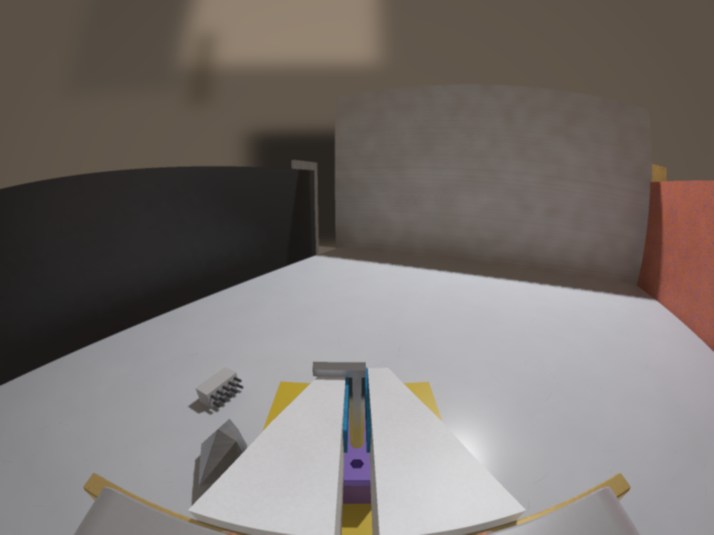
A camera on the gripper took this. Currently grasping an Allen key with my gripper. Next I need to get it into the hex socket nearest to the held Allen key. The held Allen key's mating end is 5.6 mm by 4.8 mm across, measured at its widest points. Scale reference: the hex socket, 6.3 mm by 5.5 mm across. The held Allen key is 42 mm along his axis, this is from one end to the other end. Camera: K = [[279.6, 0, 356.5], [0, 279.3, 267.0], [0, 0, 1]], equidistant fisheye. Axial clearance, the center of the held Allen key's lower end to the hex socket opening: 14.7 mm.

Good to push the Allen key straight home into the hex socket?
Yes. It's lined up and straight, so push it straight in.
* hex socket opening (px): [356, 463]
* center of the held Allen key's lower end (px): [356, 444]
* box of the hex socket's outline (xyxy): [350, 459, 363, 468]
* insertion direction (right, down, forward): [0.00, 0.96, 0.27]
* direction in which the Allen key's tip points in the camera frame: [0.00, 0.96, 0.28]
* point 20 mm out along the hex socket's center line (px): [356, 436]
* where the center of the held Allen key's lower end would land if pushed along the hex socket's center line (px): [356, 463]
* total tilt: 1 degree
